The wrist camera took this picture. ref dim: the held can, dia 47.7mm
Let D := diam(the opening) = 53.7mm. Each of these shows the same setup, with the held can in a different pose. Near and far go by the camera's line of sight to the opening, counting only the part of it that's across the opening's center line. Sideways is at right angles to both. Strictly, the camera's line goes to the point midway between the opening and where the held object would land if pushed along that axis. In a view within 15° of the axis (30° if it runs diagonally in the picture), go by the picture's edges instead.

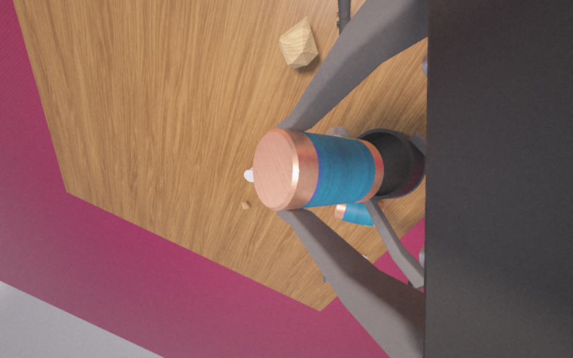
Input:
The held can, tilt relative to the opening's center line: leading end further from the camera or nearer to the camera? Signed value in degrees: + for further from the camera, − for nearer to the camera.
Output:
-10

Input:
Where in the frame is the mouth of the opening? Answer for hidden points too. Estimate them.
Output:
(375, 164)

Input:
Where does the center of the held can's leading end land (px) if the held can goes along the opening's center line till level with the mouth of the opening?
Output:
(372, 171)

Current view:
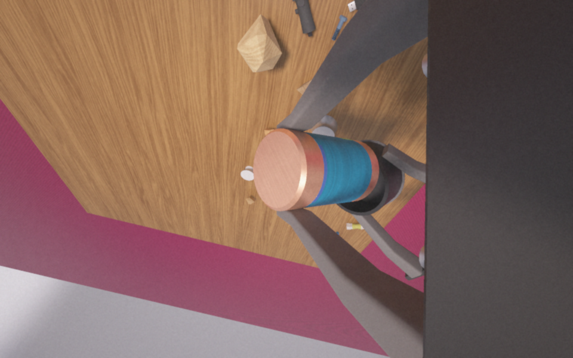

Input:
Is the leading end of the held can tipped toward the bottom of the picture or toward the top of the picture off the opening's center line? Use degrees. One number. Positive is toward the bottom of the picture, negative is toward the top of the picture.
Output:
15

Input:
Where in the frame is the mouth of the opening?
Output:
(353, 182)

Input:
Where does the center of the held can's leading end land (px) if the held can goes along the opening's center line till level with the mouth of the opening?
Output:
(356, 168)

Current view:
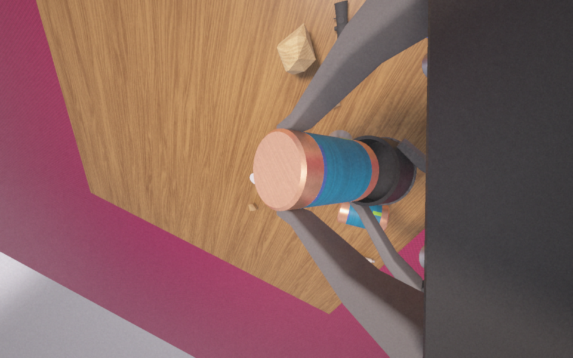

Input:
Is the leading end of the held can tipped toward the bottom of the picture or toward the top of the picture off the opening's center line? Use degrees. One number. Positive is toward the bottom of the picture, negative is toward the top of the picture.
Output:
0

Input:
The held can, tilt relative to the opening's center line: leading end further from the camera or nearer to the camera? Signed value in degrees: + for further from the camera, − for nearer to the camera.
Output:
0

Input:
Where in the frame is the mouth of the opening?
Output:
(364, 171)

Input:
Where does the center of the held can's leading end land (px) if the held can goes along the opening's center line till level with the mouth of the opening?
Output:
(364, 171)

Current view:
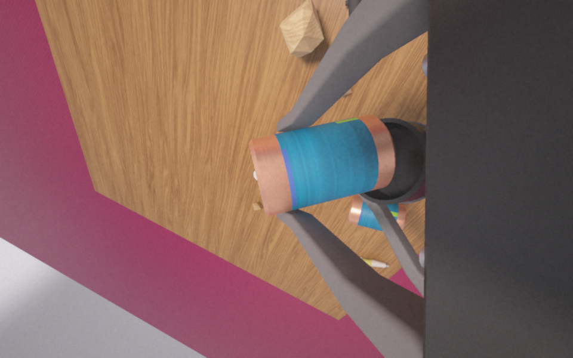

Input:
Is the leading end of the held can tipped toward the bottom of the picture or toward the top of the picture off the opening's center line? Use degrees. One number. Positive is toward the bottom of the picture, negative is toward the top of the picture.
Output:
-17

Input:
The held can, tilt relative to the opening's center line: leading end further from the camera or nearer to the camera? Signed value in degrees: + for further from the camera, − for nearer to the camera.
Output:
-30

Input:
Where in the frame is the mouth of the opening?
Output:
(382, 161)

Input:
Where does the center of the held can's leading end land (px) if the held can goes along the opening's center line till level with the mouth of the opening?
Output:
(385, 152)

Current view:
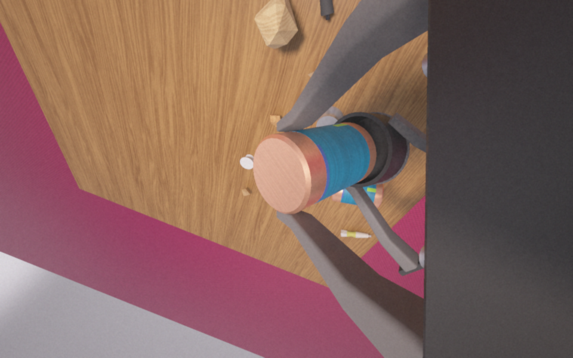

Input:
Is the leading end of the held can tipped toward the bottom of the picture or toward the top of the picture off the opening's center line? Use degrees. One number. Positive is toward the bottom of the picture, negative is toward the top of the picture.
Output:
-7

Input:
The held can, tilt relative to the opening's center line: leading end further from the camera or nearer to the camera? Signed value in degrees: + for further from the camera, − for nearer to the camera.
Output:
1

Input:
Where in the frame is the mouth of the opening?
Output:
(354, 150)

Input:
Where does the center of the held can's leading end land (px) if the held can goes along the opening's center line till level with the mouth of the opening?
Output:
(351, 152)

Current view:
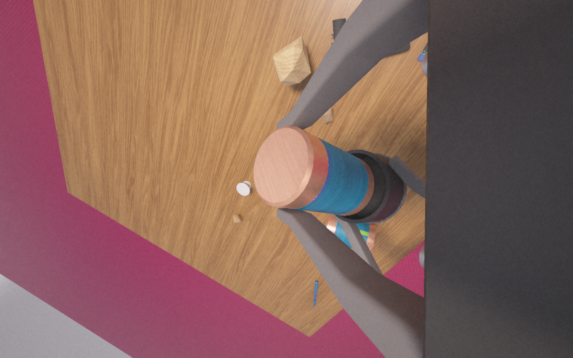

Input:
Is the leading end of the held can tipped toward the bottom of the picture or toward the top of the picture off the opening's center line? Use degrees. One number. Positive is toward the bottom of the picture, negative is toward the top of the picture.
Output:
6

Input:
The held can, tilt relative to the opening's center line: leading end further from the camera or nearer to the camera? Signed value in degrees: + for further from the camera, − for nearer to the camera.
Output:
2

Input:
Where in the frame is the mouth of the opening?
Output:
(352, 186)

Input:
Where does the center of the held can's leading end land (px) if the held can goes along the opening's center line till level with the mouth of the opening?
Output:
(348, 186)

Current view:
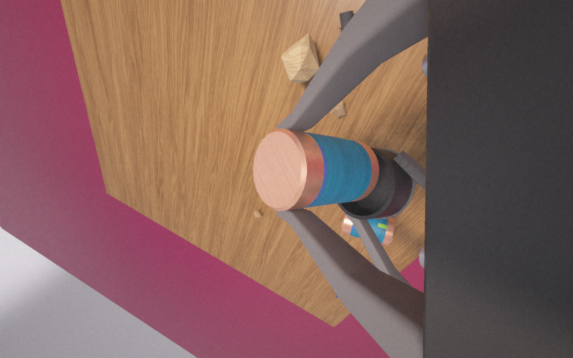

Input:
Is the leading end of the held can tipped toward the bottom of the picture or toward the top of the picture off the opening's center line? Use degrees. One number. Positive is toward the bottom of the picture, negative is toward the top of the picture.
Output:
-2

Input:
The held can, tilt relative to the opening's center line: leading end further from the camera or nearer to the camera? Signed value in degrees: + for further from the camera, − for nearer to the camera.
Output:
4

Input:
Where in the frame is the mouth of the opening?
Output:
(359, 182)

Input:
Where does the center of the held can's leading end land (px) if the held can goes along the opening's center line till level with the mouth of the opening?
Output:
(359, 171)

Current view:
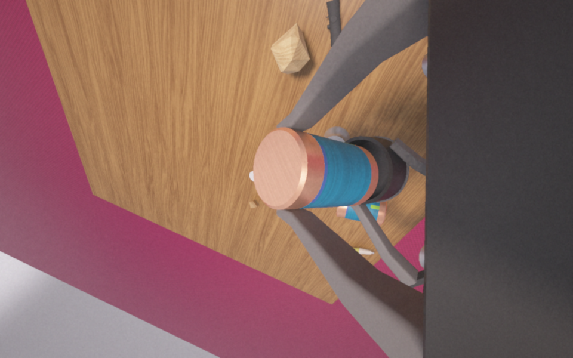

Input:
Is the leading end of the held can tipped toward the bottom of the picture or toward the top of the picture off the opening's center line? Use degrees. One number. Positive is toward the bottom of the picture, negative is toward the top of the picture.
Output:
6

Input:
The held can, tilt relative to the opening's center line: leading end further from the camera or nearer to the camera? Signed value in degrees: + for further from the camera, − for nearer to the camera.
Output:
1

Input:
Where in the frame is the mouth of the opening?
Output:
(358, 170)

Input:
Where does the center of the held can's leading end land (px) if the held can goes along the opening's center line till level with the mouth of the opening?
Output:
(365, 174)
